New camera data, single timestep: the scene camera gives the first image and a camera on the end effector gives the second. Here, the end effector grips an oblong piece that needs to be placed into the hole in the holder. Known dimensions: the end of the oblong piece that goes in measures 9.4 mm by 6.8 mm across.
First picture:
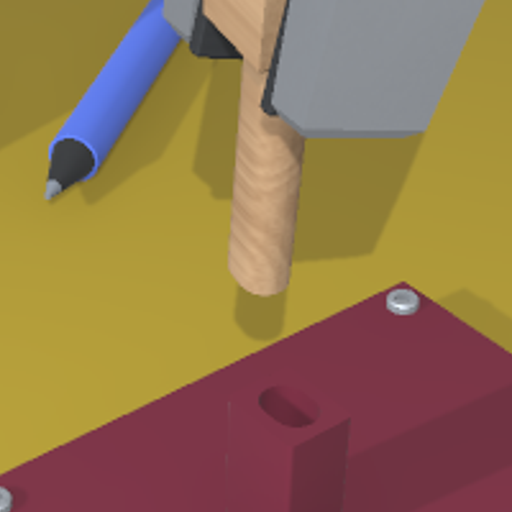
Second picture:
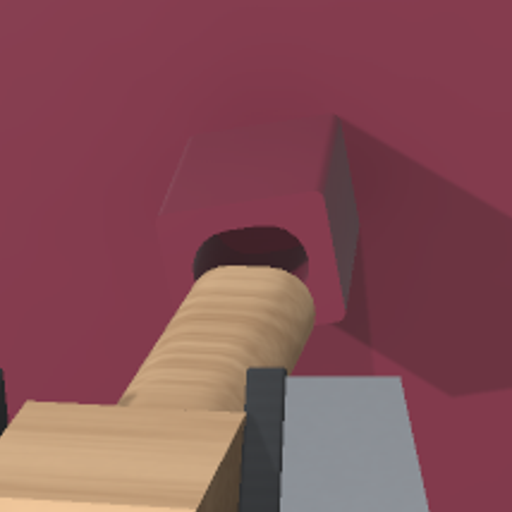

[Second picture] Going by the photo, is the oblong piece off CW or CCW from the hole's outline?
It's off 10° CW.
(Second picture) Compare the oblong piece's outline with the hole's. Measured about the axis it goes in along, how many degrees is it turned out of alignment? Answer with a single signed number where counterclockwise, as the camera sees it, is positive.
-10 degrees
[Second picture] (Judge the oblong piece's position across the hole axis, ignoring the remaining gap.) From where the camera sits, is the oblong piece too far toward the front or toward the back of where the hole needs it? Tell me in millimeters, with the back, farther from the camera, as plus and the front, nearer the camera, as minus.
-5 mm
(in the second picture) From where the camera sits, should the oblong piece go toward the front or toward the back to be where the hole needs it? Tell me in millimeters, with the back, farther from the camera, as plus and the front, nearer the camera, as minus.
+5 mm
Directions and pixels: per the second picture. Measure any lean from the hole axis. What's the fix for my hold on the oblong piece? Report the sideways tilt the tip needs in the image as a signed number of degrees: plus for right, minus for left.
-5°
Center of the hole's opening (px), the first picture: [289, 406]
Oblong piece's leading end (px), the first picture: [258, 272]
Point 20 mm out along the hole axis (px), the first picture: [295, 288]
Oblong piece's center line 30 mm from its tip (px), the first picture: [276, 74]
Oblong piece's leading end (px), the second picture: [251, 310]
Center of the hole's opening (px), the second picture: [250, 268]
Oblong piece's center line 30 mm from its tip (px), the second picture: [161, 470]
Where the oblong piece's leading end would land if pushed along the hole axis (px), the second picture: [276, 215]
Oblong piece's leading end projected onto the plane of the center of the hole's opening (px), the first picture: [253, 406]
